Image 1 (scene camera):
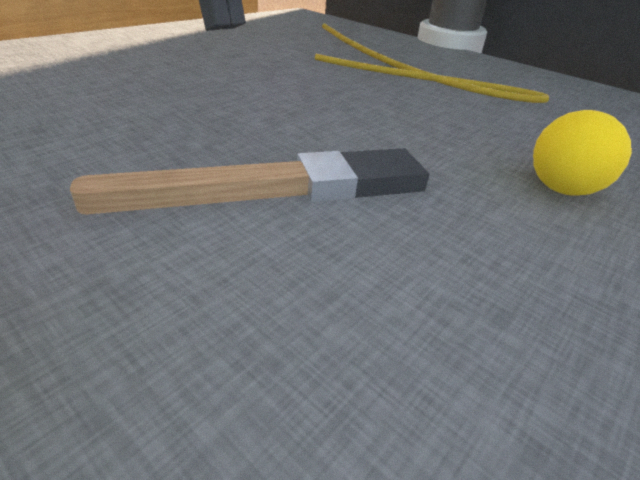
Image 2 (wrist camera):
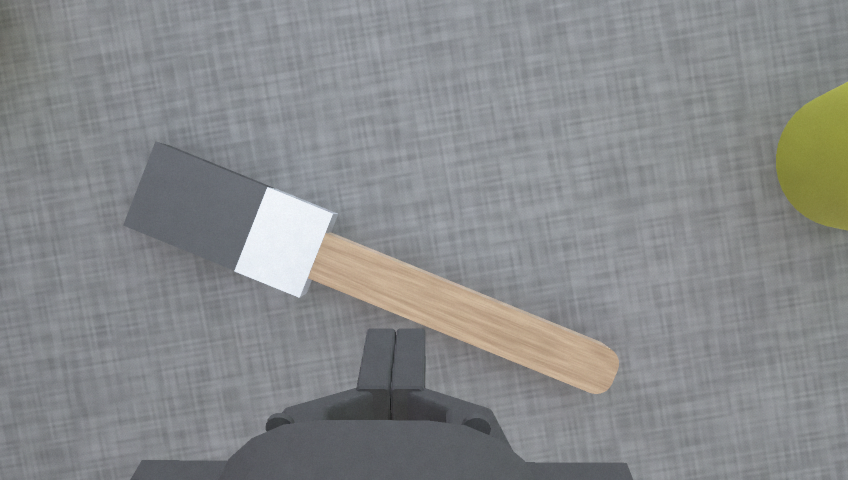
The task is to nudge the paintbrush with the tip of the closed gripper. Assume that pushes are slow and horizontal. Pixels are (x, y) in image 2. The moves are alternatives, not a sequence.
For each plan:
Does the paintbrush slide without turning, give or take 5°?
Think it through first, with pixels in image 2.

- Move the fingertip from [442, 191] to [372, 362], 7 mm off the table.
Center of mass: [344, 264]
Looking along the push, its line passes 24 mm left of the center of mass.
Pushing on the left turns it clockwise.
Answer: No.

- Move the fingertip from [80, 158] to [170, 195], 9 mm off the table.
Center of mass: [344, 264]
The line of the push goes through the center of mass.
That leaves almost no lever to turn it.
Answer: Yes.

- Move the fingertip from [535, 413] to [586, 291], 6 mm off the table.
Center of mass: [344, 264]
Looking along the push, its line passes 89 mm right of the center of mass.
Pushing on the right turns it counterclockwise.
Answer: No.

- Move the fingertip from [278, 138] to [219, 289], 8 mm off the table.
Center of mass: [344, 264]
Looking along the push, its line passes 40 mm right of the center of mass.
Pushing on the right turns it counterclockwise.
Answer: No.

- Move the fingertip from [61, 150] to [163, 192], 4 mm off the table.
Center of mass: [344, 264]
Looking along the push, its line passes 1 mm right of the center of mass.
That leaves almost no lever to turn it.
Answer: Yes.
